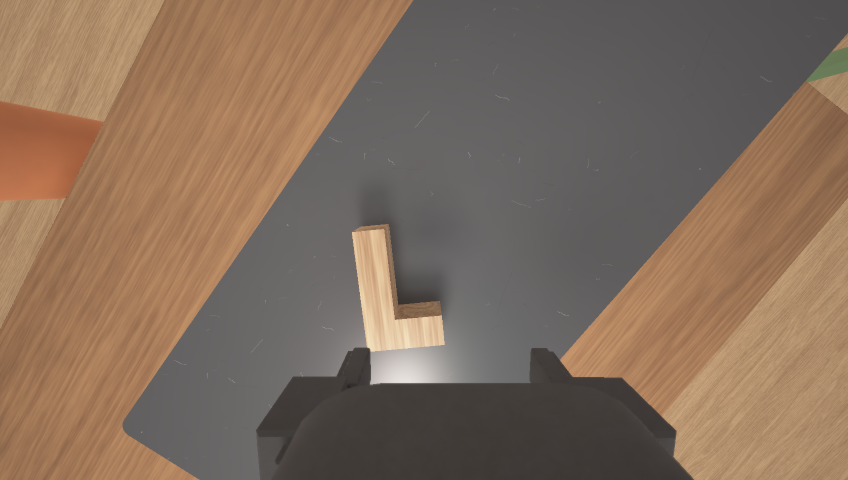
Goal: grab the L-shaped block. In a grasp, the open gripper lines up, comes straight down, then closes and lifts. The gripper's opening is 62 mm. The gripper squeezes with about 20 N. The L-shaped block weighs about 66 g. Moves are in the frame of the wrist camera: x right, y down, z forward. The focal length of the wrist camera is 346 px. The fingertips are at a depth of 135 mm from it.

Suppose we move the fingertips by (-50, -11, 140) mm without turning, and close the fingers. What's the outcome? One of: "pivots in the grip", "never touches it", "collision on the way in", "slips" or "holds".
holds

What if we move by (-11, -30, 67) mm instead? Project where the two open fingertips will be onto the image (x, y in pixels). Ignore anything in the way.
(369, 271) and (475, 271)

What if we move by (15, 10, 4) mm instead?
(408, 385) and (562, 385)
